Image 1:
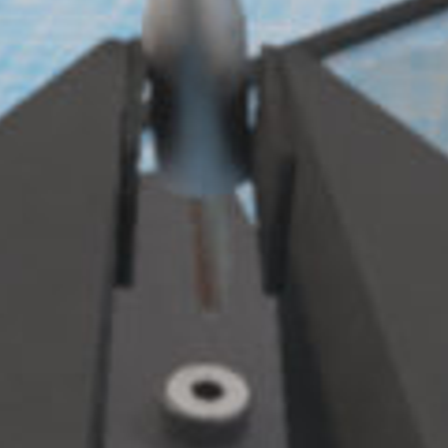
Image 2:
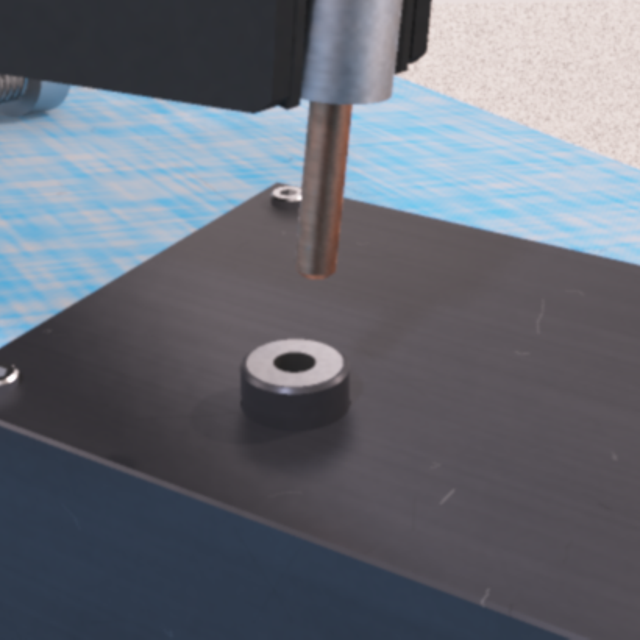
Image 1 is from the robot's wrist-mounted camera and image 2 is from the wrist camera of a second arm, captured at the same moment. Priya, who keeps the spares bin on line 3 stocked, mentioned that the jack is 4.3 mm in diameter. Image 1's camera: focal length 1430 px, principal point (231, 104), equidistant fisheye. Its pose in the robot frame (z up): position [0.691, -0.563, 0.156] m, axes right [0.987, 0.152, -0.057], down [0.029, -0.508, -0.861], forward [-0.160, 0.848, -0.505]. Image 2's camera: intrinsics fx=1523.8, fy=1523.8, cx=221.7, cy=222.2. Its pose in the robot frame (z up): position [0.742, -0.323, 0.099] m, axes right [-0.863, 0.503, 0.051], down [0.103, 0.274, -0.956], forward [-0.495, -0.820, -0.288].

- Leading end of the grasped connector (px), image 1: (214, 303)
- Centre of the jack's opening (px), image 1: (207, 391)
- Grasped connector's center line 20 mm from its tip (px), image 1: (203, 154)
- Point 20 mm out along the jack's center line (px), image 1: (221, 252)
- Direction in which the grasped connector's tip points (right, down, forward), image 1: [0.05, 0.88, 0.47]
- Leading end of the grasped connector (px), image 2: (314, 274)
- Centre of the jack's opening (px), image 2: (294, 362)
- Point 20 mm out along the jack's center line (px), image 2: (291, 175)
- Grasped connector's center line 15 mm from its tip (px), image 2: (329, 121)
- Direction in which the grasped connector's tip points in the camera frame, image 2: [-0.07, 0.95, 0.32]
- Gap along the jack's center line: 10.8 mm
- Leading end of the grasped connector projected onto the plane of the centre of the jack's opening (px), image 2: (315, 373)
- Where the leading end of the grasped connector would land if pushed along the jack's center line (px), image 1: (207, 375)

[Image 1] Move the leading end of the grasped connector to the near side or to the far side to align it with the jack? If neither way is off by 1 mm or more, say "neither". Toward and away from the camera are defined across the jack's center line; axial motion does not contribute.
Near side

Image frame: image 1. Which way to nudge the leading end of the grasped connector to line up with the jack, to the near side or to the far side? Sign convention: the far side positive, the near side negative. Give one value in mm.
-3.0

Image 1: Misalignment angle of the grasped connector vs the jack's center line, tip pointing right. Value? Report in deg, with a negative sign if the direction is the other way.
8
